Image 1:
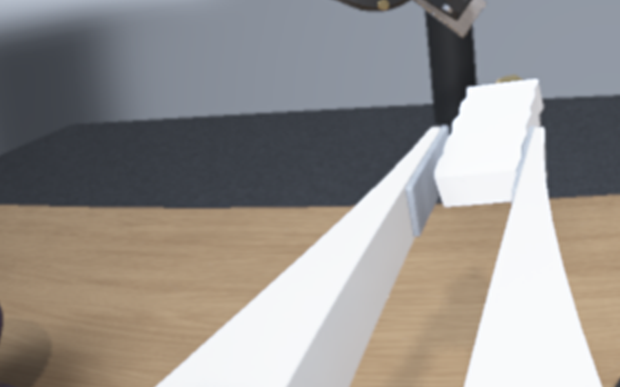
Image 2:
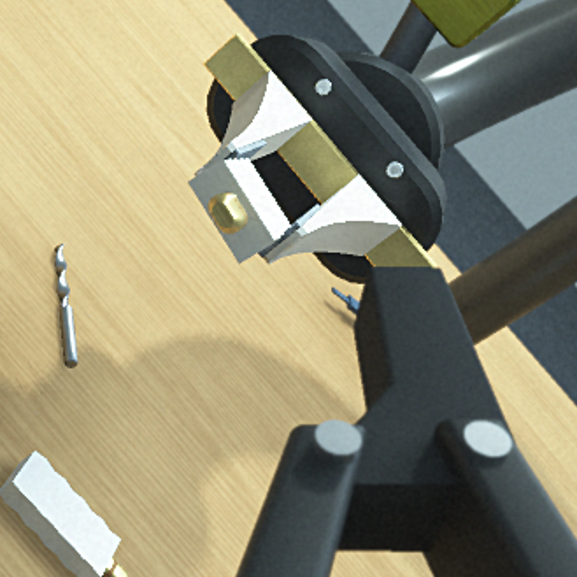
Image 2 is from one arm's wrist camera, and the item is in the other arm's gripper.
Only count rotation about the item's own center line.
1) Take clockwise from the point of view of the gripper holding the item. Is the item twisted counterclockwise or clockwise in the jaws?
counterclockwise
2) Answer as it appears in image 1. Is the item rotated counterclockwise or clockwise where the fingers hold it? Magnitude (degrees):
counterclockwise, 7°
